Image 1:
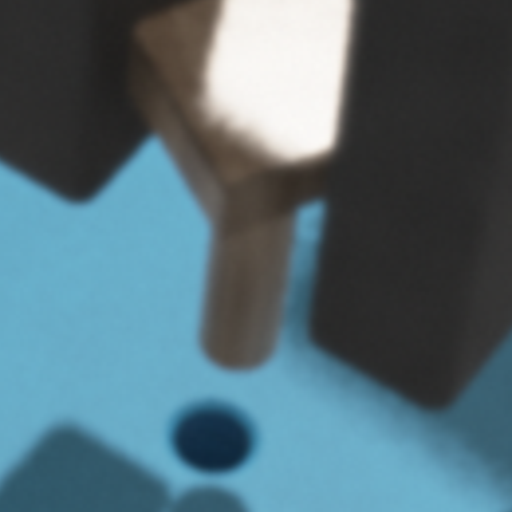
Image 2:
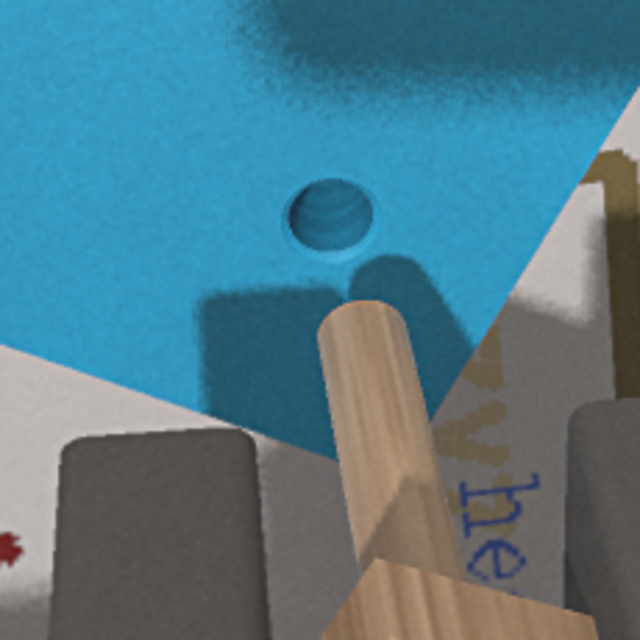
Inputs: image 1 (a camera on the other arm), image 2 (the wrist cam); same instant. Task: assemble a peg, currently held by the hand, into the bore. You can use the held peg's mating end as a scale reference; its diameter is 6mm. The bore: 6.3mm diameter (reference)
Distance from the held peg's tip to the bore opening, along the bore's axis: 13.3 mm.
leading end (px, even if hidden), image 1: x=237, y=341
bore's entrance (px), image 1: x=212, y=437
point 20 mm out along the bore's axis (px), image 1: x=234, y=278
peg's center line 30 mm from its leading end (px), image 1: x=269, y=106
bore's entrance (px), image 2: x=331, y=221
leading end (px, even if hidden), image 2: x=361, y=329
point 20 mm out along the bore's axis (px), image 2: x=354, y=392
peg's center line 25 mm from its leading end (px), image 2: x=422, y=625
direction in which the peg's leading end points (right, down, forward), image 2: [-0.07, -0.52, 0.85]
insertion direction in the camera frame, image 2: [-0.02, -0.45, 0.89]
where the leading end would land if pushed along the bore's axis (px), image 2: x=344, y=221
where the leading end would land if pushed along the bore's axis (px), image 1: x=222, y=444
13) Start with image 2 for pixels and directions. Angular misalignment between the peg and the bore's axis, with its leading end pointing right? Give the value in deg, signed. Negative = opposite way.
-2
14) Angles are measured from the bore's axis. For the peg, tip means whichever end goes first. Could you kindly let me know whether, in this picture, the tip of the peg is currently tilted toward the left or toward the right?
The tip is tilted toward the left.
